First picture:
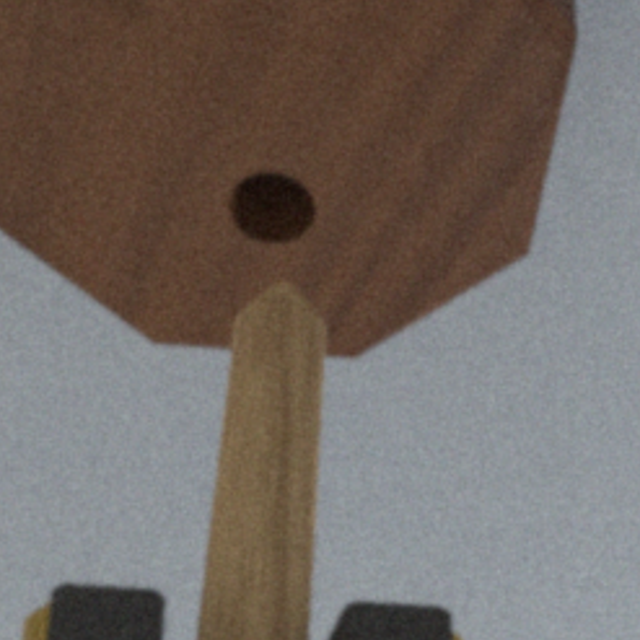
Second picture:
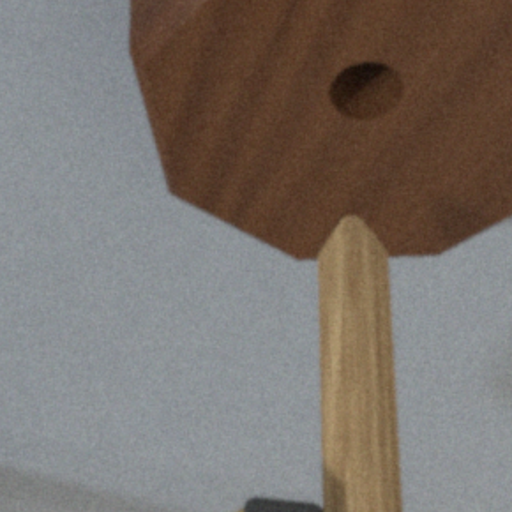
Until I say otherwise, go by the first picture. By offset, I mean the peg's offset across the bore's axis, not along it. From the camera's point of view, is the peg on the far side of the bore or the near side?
The near side

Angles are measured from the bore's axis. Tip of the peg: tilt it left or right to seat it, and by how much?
Right by 3°

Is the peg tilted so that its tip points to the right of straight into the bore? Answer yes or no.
no

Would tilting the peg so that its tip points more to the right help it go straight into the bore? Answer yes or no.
yes

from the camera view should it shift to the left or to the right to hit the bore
to the left

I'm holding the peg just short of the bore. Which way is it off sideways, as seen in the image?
Right.

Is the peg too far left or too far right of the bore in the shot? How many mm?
Right, 3.2 mm
